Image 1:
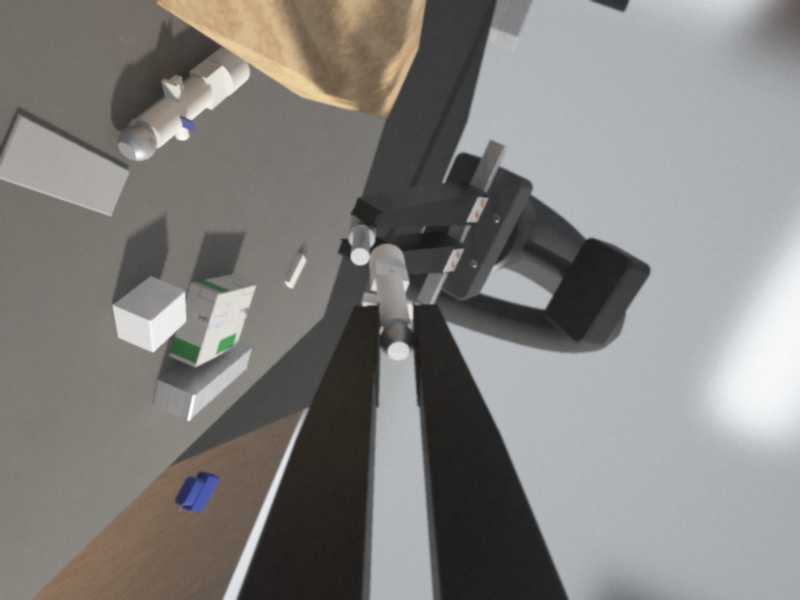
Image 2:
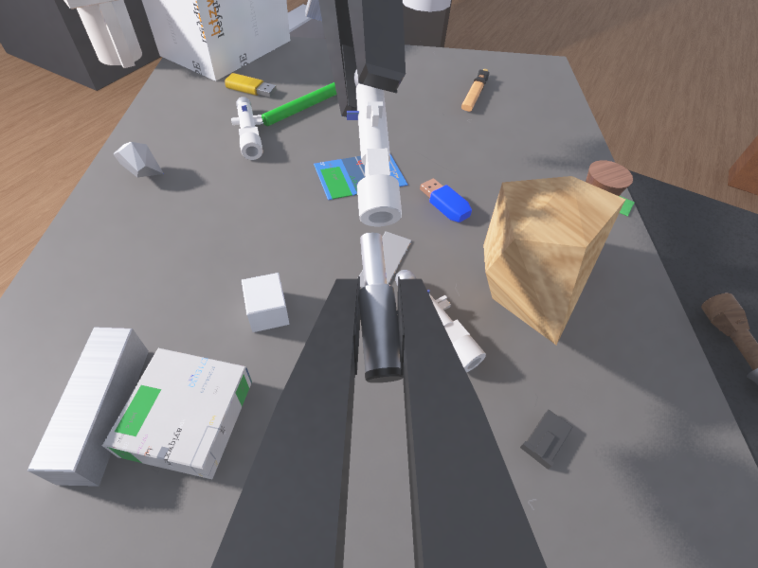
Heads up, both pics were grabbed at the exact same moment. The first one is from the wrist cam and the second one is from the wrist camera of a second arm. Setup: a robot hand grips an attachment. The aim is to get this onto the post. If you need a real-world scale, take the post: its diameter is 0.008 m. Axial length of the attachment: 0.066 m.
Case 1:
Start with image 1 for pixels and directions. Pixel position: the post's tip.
(360,256)
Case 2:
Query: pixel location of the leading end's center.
(386,259)
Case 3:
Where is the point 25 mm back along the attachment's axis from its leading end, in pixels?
(390,287)
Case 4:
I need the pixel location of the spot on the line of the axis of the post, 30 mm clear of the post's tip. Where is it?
(357,290)
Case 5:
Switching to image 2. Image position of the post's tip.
(371,237)
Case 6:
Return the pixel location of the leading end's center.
(380,217)
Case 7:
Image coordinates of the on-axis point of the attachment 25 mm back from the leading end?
(375,156)
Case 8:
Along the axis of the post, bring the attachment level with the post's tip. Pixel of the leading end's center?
(381,222)
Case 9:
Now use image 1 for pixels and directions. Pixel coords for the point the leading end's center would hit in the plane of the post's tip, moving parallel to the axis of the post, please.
(386,257)
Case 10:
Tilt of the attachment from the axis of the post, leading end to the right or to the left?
Left
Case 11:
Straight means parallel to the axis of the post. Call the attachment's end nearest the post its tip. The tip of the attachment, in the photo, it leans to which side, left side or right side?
left
